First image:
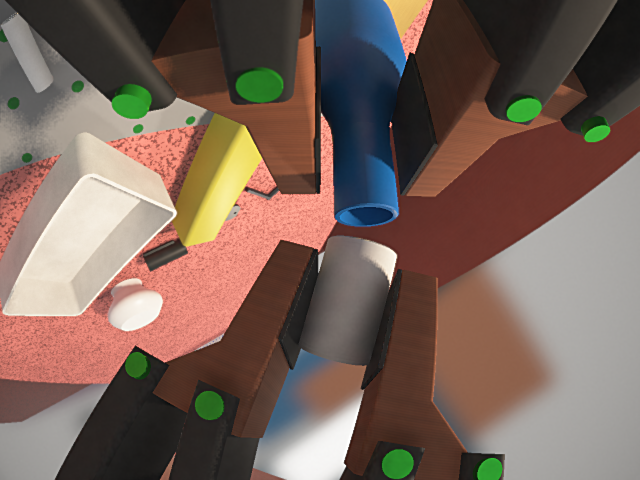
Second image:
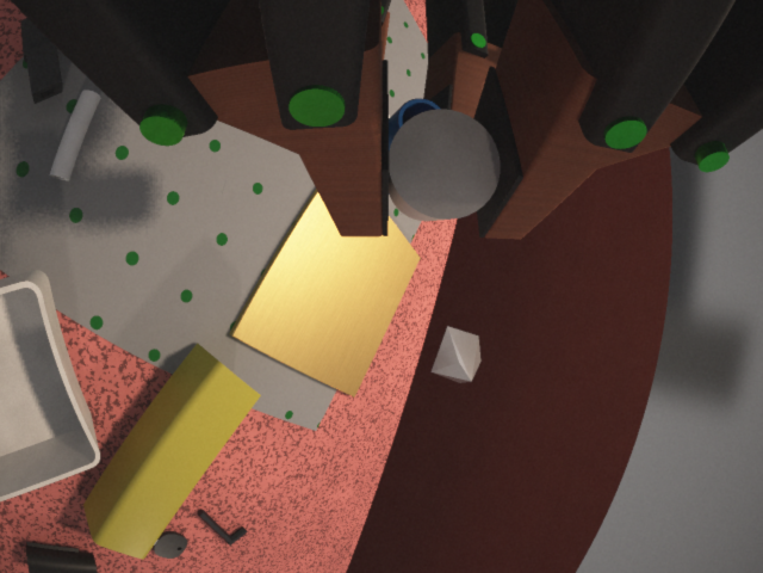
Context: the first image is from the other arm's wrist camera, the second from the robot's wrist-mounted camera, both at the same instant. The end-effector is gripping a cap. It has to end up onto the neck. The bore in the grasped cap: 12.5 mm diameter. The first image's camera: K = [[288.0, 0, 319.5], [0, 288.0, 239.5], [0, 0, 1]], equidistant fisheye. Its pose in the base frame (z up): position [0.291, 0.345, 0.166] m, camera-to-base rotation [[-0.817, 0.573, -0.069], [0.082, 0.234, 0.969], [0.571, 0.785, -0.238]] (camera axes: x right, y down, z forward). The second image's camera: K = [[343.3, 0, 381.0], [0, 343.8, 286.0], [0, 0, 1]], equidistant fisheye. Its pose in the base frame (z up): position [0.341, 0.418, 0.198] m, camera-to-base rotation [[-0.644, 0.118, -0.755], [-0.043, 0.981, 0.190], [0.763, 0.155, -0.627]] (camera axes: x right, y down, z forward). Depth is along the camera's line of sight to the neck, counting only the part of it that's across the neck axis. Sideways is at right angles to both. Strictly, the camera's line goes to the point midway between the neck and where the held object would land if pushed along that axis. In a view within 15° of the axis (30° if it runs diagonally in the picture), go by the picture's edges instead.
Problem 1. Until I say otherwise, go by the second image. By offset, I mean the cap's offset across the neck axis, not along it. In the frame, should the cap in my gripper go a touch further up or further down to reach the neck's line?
up
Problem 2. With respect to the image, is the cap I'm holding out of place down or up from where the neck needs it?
down
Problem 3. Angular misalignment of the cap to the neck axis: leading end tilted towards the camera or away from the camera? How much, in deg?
14° away
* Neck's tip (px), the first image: (366, 216)
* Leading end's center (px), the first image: (362, 247)
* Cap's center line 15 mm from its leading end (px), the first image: (345, 311)
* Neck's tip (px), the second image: (423, 122)
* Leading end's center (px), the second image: (425, 183)
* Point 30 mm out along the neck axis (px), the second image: (497, 71)
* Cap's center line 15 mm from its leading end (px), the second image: (435, 173)
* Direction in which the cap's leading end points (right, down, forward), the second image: [0.01, -0.18, 0.98]
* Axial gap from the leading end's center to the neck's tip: 2.3 mm
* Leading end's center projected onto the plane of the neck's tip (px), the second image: (421, 184)
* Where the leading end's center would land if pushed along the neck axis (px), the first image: (362, 238)
